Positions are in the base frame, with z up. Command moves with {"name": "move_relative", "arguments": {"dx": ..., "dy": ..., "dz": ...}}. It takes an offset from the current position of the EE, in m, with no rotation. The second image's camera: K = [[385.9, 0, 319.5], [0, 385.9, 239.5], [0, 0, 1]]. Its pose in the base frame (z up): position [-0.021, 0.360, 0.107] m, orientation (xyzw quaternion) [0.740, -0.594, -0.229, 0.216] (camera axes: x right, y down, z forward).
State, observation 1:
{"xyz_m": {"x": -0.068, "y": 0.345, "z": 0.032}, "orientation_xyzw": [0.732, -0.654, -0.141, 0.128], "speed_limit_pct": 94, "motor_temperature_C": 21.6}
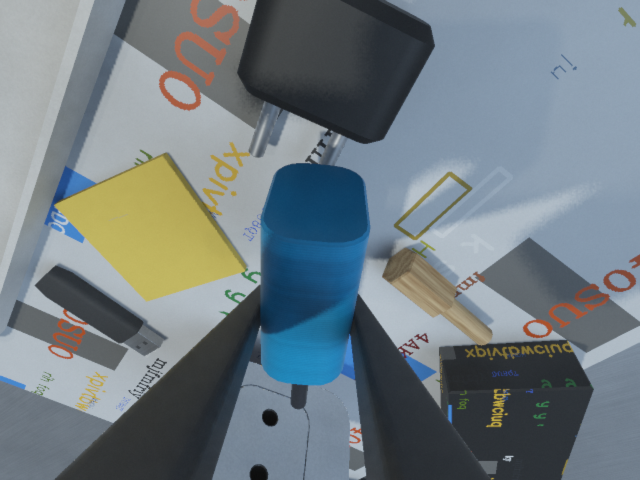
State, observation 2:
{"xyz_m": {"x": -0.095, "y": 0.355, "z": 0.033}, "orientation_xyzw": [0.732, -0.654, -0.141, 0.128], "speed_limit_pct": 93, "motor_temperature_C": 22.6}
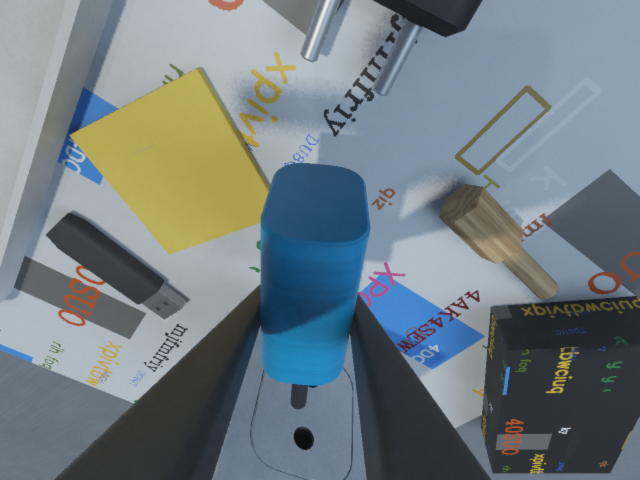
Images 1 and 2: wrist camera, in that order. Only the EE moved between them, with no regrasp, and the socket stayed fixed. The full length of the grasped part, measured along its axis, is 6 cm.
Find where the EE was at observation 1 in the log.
{"x": -0.068, "y": 0.345, "z": 0.032}

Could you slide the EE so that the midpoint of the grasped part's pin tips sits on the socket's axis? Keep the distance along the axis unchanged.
{"name": "move_relative", "arguments": {"dx": -0.002, "dy": -0.006, "dz": 0.005}}
